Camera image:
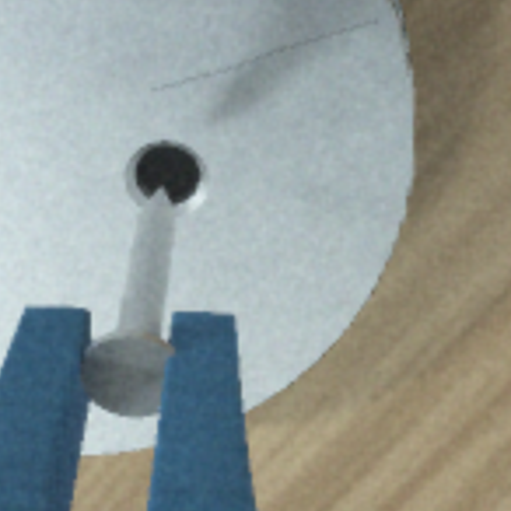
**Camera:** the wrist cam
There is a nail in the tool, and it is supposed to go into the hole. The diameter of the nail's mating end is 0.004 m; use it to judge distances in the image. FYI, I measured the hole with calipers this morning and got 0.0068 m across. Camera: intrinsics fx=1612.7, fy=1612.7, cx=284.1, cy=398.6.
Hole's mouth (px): (166, 179)
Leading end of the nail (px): (161, 189)
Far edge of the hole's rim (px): (161, 208)
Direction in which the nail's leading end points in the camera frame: [0.03, -0.64, 0.77]
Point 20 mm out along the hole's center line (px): (149, 277)
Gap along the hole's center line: 6 mm
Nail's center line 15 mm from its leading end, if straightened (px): (147, 264)
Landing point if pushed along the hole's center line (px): (166, 162)
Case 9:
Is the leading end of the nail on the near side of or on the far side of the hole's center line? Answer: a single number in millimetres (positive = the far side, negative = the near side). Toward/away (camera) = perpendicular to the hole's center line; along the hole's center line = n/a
-2
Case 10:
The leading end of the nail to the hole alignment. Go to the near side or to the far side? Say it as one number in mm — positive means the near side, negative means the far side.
-2
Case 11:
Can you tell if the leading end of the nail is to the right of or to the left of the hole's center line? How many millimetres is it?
0 mm
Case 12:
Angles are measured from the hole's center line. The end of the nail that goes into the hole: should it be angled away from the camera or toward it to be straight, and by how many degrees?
Away from the camera, 6°
